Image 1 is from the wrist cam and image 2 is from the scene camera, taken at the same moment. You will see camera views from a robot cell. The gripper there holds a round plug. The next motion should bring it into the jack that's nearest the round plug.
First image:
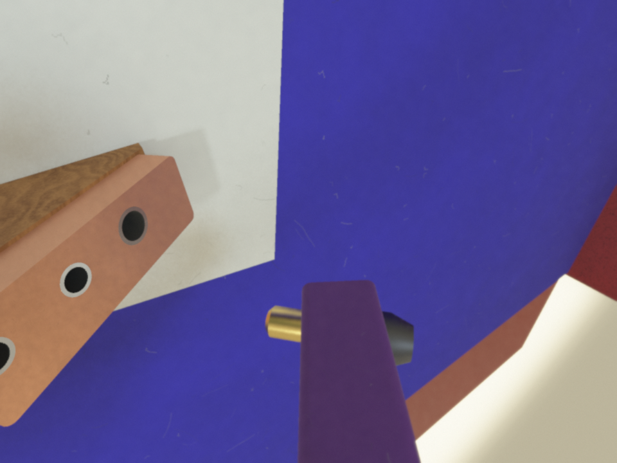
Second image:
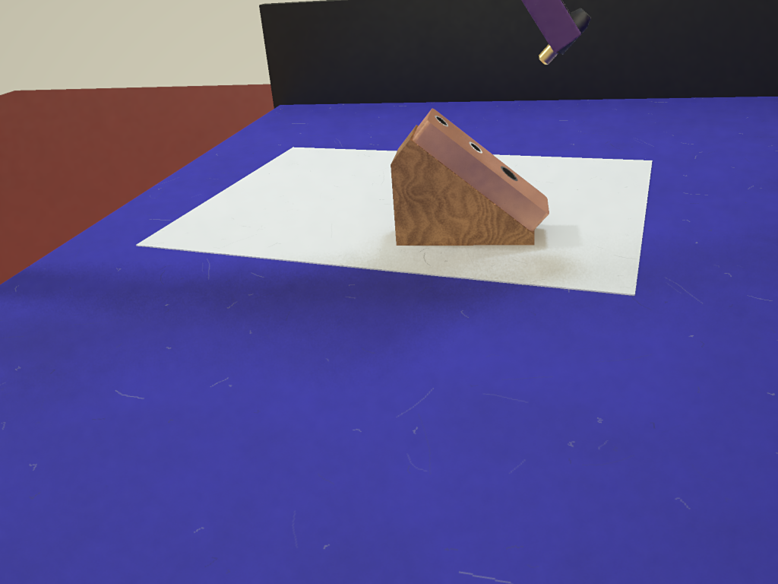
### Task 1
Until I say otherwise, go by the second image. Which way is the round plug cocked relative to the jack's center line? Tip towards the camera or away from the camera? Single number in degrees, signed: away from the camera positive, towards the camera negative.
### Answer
1
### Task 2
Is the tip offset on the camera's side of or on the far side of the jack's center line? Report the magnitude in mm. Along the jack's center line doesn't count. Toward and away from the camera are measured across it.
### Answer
far side, 0.1 mm
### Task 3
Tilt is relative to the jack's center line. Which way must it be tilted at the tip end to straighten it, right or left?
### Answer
right
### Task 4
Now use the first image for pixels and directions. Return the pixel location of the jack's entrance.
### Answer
(76, 279)
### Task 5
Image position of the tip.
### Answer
(268, 320)
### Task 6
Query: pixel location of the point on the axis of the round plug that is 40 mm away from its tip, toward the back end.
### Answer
(390, 339)
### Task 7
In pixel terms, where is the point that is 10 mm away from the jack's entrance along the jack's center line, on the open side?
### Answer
(95, 283)
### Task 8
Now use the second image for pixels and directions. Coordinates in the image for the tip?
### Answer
(542, 61)
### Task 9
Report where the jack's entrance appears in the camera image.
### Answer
(475, 147)
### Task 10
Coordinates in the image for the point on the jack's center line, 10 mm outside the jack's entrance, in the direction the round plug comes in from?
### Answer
(483, 138)
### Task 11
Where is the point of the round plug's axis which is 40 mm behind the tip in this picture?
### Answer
(579, 19)
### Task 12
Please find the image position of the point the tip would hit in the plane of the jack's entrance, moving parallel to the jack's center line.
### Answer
(473, 145)
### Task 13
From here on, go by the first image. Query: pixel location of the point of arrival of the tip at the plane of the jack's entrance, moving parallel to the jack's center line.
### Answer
(70, 284)
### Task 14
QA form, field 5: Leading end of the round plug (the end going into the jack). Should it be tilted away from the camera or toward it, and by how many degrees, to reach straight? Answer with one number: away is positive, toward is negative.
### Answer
3°
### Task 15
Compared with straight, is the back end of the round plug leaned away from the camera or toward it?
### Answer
Away from the camera
